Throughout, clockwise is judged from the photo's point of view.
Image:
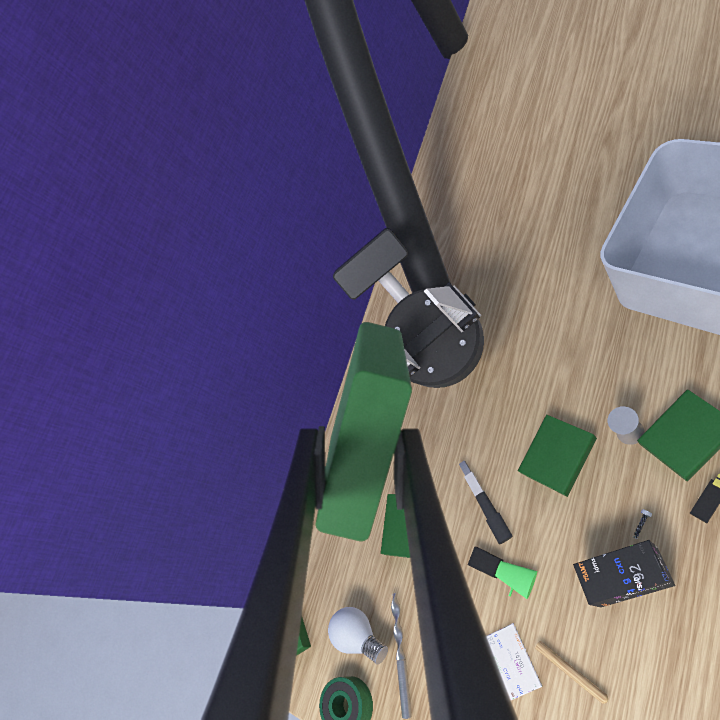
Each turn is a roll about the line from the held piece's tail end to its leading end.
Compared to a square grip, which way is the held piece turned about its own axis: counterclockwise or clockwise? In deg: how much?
clockwise, 14 degrees
